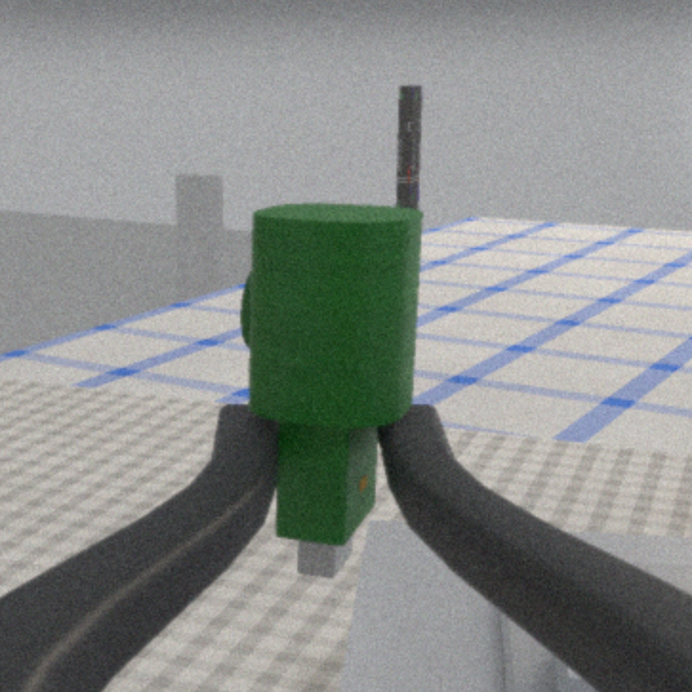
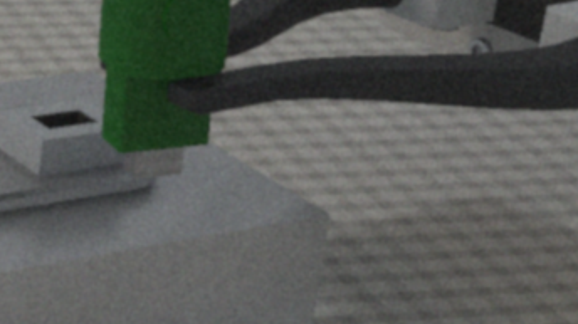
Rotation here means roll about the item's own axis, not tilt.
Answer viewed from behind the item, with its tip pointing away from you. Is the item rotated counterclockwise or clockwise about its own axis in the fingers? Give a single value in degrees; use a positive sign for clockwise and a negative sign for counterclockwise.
17

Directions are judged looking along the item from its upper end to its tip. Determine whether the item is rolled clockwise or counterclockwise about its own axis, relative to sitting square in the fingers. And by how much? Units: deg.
Clockwise, 17°

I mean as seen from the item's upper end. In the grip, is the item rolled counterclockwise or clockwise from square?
Clockwise
